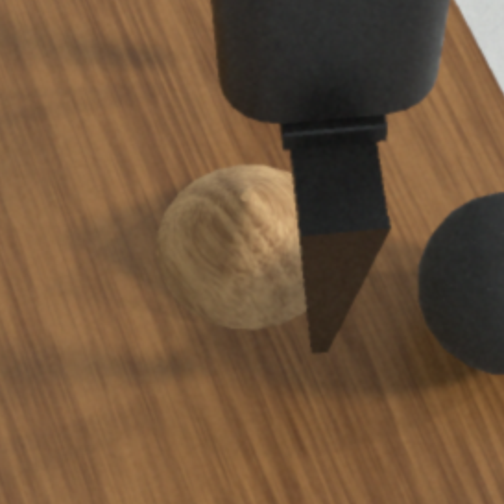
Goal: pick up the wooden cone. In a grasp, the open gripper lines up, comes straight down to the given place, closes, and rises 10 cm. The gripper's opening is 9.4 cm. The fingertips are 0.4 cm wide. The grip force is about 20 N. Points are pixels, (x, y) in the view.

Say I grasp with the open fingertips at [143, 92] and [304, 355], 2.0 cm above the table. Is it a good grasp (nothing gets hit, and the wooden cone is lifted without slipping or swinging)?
No
